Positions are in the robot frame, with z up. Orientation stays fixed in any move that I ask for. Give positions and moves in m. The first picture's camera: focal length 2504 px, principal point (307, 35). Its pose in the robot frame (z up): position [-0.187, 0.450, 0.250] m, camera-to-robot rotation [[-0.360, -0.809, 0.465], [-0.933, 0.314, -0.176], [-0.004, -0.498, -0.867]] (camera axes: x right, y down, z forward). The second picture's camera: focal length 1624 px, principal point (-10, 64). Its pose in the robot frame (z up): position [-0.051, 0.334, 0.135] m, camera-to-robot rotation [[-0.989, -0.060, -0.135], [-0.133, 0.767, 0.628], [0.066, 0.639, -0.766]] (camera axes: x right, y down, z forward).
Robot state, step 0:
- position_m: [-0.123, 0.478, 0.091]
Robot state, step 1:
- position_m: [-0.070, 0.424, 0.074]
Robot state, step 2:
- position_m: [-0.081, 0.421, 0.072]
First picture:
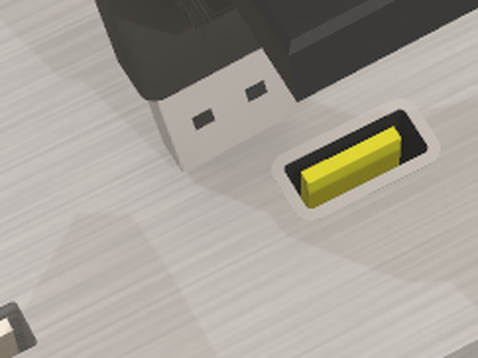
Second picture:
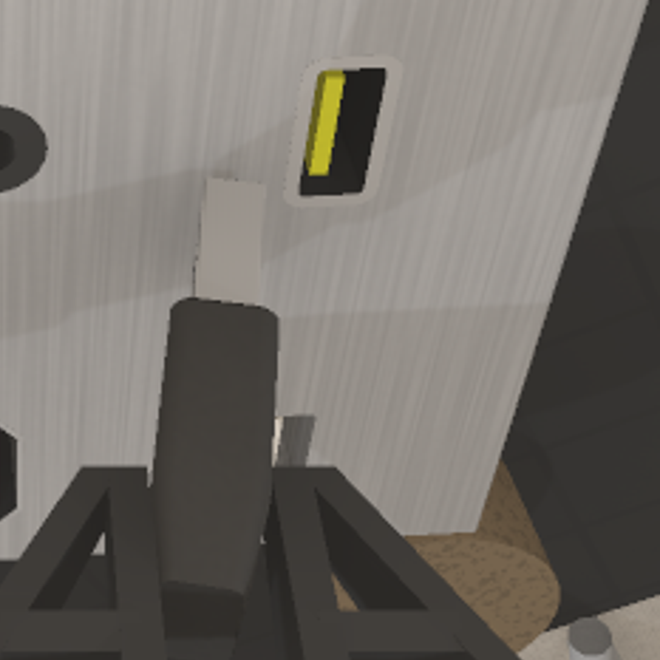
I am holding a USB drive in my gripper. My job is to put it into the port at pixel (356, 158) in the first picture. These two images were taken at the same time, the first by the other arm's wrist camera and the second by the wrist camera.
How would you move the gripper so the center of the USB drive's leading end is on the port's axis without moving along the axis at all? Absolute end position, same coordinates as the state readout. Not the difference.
[-0.088, 0.411, 0.072]
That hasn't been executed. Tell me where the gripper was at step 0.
[-0.123, 0.478, 0.091]
